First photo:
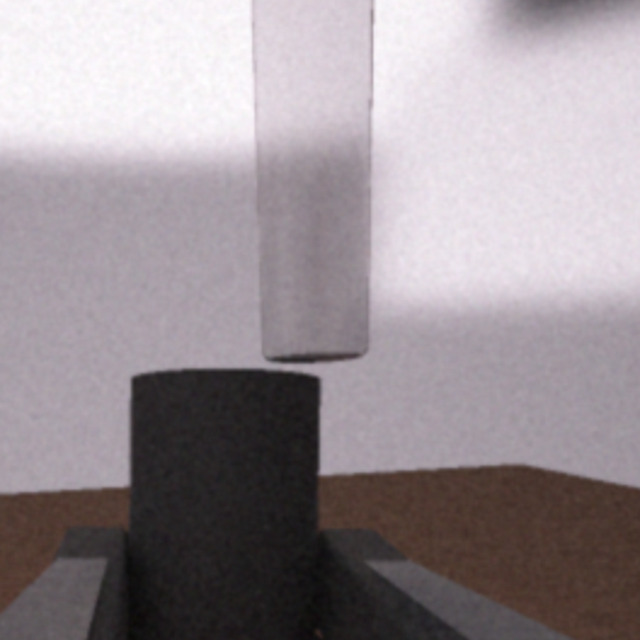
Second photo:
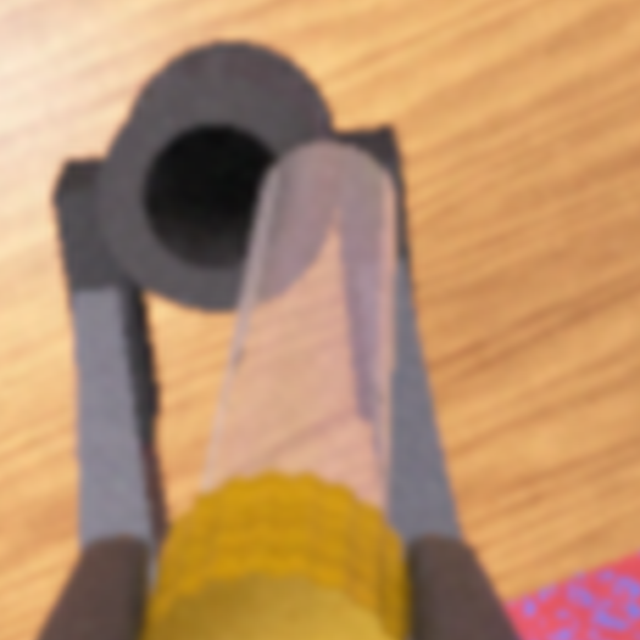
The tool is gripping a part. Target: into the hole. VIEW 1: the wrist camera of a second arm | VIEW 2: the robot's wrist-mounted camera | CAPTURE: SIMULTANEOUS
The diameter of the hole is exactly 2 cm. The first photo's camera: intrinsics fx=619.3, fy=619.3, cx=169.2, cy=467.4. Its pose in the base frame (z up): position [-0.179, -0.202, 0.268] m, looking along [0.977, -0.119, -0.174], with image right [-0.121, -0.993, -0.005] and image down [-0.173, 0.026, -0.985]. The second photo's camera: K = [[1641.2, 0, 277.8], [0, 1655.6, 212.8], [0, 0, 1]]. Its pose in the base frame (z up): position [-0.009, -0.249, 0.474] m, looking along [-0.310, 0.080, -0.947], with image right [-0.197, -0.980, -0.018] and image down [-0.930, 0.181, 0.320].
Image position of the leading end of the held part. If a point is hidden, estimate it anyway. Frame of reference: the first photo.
(314, 357)
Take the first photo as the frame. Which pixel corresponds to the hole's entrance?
(224, 380)
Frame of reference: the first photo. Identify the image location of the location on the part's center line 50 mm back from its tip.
(311, 16)
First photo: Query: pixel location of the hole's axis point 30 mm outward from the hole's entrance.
(227, 204)
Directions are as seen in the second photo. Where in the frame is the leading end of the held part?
(328, 202)
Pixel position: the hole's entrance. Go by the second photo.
(216, 197)
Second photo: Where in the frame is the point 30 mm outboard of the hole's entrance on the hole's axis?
(203, 238)
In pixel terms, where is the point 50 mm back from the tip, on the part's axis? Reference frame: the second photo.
(305, 398)
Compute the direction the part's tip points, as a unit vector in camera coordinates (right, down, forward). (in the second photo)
[0.08, -0.41, 0.91]
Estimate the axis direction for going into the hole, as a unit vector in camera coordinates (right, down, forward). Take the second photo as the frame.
[0.01, -0.17, 0.99]
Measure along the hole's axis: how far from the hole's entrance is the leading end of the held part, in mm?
4 mm
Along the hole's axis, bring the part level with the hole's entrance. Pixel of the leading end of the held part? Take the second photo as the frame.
(328, 197)
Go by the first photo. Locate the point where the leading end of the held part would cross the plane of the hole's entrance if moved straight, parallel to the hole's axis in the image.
(313, 381)
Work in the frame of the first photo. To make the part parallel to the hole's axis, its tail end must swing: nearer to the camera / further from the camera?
Further
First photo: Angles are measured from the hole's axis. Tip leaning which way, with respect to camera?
Away from the camera.
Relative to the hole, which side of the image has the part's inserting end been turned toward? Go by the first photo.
Right
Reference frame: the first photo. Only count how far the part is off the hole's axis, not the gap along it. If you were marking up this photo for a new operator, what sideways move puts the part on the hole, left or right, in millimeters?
Left, 15 mm
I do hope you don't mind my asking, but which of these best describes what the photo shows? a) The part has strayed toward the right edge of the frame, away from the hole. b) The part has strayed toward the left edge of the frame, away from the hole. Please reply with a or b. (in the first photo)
a
